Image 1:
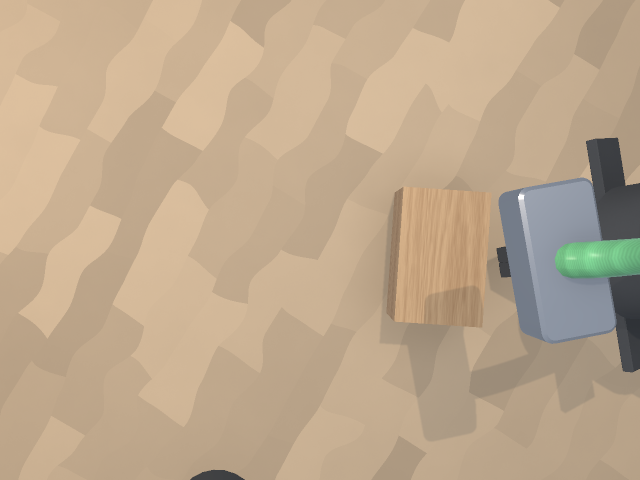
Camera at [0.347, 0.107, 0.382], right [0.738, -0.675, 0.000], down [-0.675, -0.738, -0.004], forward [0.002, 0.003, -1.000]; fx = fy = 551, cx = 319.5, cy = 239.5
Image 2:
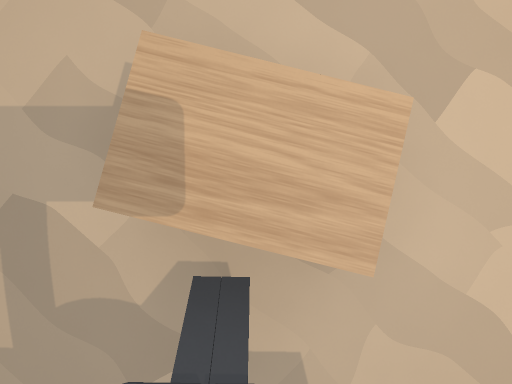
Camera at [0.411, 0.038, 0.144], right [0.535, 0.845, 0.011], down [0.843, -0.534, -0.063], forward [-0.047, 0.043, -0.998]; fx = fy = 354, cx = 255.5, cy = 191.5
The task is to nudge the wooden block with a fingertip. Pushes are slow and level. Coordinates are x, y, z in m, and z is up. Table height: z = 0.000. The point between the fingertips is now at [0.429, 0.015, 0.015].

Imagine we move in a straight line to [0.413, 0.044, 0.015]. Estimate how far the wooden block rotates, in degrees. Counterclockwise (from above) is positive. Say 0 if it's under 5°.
15

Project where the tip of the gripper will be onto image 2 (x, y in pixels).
[267, 209]

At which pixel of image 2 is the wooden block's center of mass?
[254, 161]

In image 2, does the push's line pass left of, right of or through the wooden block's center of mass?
Right of it
